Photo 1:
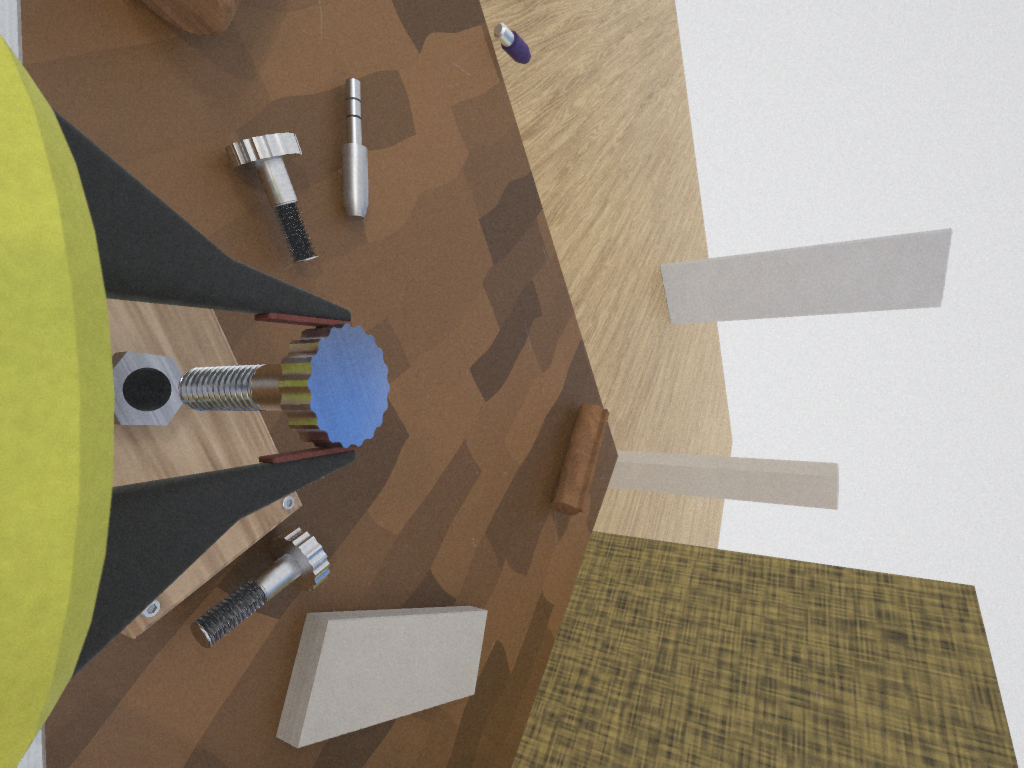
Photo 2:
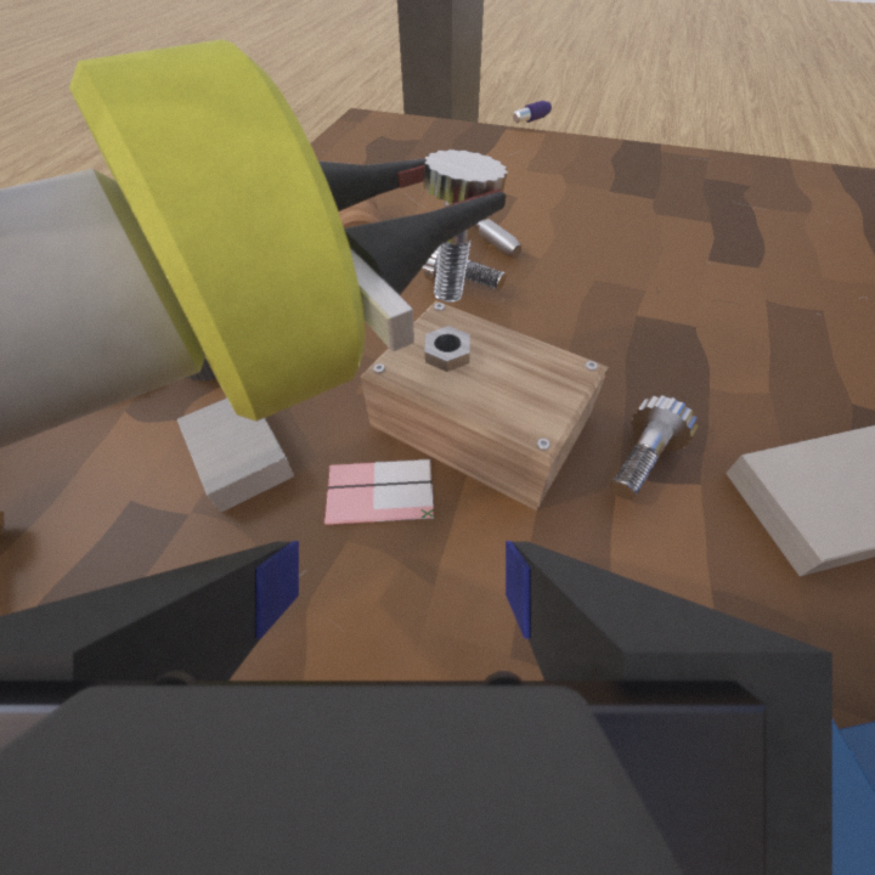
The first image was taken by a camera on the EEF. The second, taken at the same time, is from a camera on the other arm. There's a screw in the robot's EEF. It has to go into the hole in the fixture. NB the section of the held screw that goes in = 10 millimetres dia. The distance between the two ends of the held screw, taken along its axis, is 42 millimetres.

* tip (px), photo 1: [198, 389]
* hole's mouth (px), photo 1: [147, 389]
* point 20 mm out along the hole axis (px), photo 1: [192, 389]
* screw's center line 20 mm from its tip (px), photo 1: [265, 387]
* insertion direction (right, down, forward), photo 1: [-0.86, 0.01, 0.51]
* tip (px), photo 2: [447, 295]
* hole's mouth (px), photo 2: [447, 343]
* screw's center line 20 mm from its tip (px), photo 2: [455, 240]
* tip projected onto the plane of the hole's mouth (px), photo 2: [447, 342]
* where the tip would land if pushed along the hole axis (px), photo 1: [147, 389]
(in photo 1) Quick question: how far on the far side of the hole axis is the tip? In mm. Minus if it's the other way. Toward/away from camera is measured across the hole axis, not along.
0.0
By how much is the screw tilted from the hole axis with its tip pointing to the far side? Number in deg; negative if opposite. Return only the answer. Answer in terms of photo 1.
-9
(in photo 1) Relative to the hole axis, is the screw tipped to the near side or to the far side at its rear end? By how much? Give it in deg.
far side, 9°
